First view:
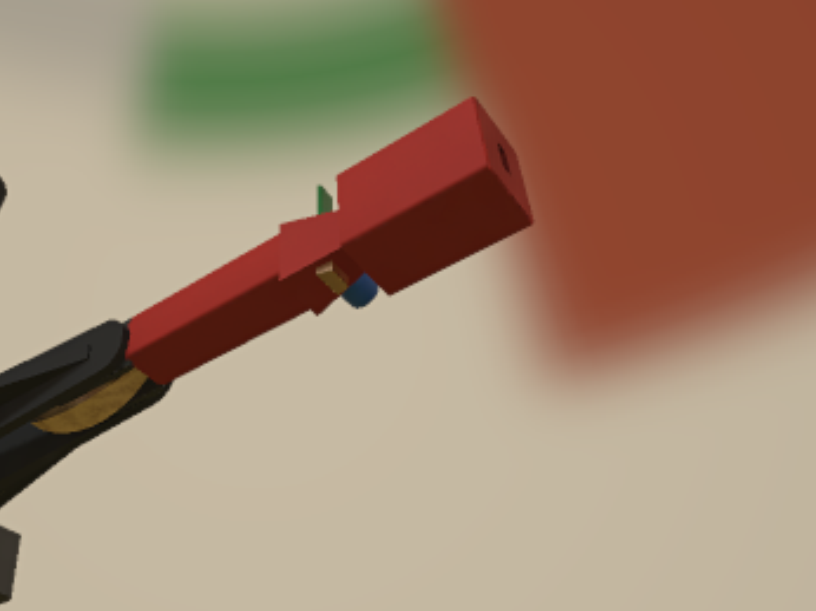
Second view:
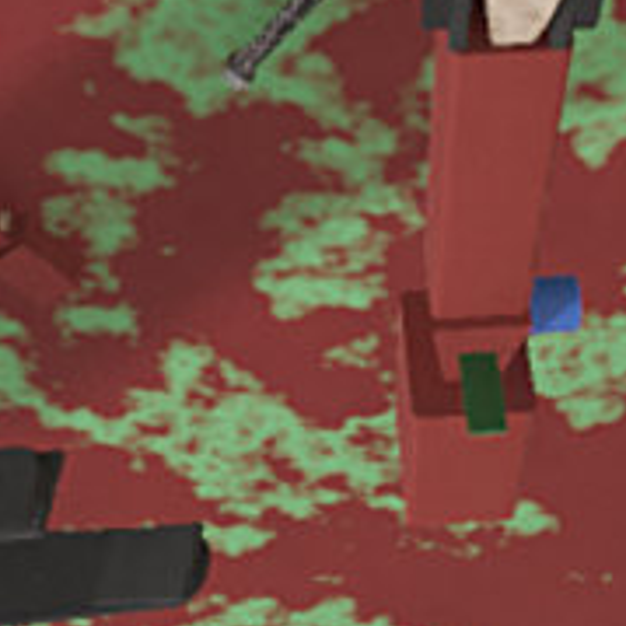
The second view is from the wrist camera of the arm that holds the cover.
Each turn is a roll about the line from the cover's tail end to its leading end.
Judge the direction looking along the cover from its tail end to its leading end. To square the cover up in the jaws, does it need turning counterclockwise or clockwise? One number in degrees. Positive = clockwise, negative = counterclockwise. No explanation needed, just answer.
4.2
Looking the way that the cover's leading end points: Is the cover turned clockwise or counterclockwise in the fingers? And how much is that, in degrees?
4.2 degrees counterclockwise
